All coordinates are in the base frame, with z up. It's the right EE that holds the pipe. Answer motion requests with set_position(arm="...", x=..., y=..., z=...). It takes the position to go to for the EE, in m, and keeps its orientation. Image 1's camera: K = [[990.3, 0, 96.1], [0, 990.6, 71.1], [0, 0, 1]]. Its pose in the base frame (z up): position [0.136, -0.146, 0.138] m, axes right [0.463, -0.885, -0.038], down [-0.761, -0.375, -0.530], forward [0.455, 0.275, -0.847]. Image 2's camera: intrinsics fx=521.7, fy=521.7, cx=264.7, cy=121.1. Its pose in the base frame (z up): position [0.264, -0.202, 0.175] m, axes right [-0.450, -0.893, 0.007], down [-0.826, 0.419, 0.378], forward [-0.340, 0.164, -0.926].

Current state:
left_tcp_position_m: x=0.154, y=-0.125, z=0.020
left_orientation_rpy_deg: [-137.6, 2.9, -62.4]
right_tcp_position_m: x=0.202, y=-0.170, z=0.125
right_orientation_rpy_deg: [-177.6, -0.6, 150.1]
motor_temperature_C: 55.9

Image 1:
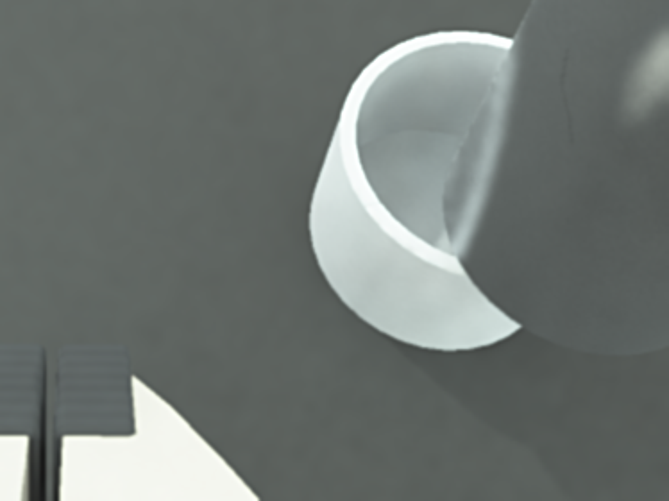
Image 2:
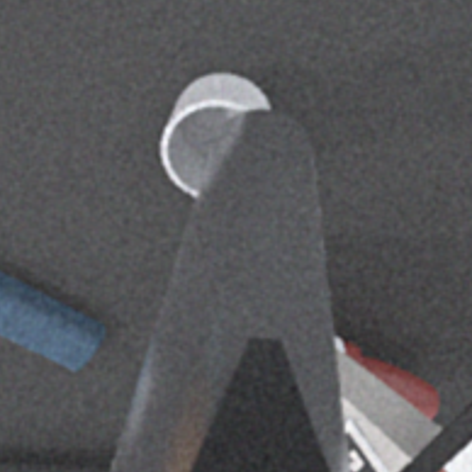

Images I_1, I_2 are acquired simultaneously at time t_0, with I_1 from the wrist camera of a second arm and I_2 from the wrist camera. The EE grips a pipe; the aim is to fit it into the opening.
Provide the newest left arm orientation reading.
[-137.6, 2.9, -62.4]
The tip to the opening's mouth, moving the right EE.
set_position(arm="right", x=0.208, y=-0.157, z=0.123)
